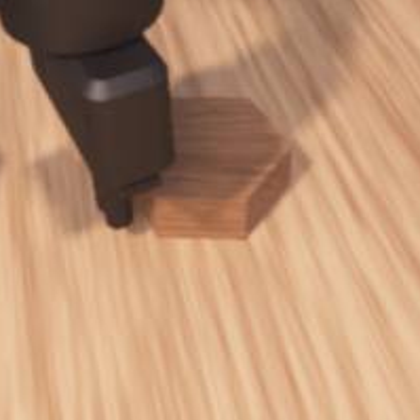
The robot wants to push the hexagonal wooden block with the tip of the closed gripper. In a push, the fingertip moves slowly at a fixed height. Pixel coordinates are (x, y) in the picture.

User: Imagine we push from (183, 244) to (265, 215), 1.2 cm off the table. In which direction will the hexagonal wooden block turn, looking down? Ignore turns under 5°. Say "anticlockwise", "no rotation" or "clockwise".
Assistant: anticlockwise

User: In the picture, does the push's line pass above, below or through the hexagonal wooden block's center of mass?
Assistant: Below it

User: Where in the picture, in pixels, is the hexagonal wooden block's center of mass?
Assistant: (205, 165)

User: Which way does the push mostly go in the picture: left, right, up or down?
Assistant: right
